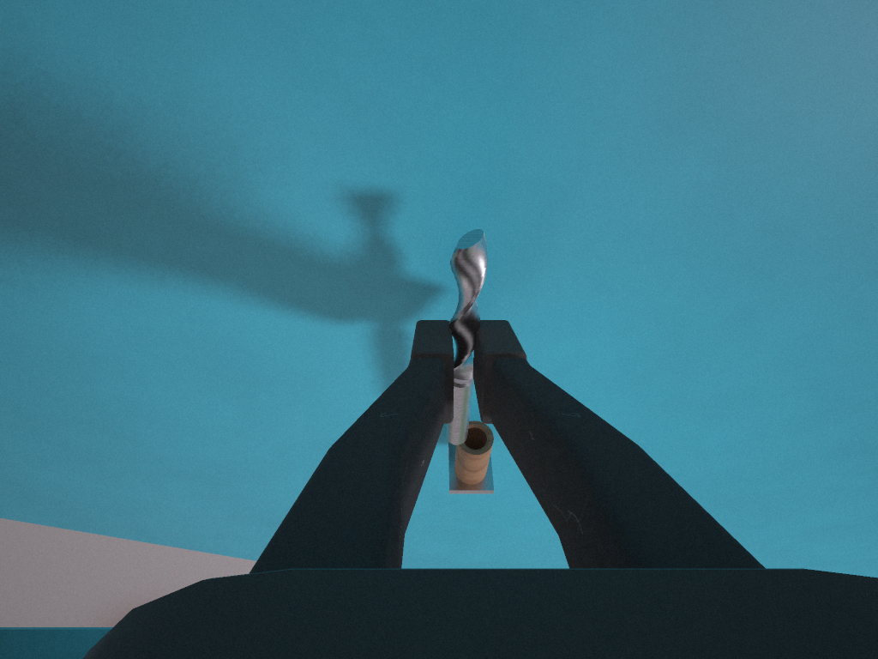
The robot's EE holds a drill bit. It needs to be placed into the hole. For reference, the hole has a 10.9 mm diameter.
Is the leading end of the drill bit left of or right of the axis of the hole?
left
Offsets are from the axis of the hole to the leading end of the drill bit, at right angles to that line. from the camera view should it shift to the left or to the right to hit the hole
to the right
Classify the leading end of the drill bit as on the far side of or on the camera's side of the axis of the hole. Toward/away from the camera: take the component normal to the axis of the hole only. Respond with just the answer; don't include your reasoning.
camera's side
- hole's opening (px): [475, 437]
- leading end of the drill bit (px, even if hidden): [456, 435]
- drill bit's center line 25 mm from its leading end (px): [458, 405]
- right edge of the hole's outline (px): [487, 438]
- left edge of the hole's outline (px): [463, 435]
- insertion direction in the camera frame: [0.00, 0.66, 0.75]
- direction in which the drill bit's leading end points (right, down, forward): [0.00, 0.66, 0.75]
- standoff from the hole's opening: 10.5 mm
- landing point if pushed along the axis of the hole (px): [455, 446]
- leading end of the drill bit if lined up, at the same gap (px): [476, 426]
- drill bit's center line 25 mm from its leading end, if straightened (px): [458, 405]
